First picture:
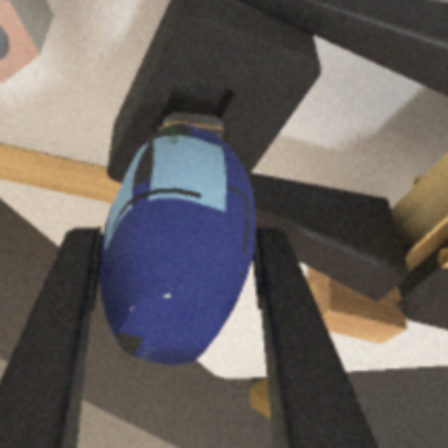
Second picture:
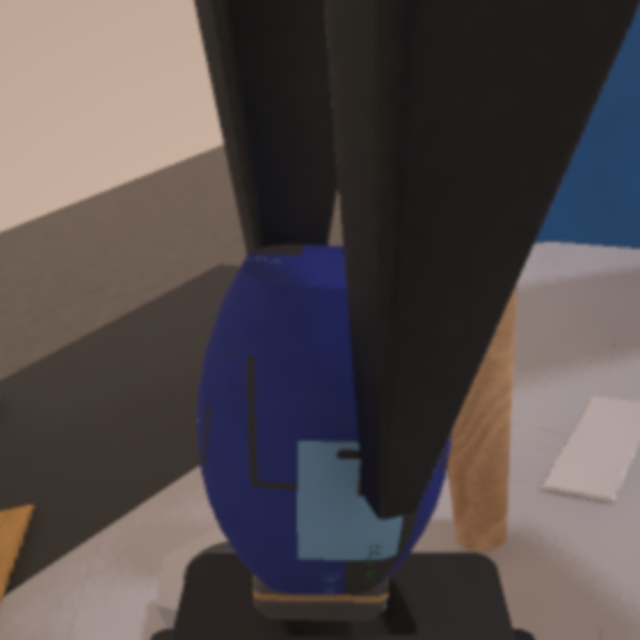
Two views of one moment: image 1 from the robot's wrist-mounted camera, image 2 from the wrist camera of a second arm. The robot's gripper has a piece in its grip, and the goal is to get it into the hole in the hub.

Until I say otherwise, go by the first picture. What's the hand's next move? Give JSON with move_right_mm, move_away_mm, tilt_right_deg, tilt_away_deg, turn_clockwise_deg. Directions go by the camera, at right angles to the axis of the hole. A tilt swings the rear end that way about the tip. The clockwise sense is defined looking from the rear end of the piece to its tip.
{"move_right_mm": 1.5, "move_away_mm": -4.5, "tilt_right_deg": 2, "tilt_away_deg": 3, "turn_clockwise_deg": 1}
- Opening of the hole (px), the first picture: x=191, y=117
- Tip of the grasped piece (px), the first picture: x=183, y=137
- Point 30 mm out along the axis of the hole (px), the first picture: x=190, y=229
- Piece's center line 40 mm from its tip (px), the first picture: x=172, y=291
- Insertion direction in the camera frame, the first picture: [0.00, -0.68, 0.73]
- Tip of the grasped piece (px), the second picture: x=319, y=596
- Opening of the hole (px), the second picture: x=351, y=601
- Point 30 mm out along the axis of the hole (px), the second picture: x=353, y=432
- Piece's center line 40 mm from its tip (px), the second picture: x=327, y=337
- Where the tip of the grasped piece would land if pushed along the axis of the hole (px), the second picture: x=320, y=603
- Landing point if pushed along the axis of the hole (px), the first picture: x=184, y=132
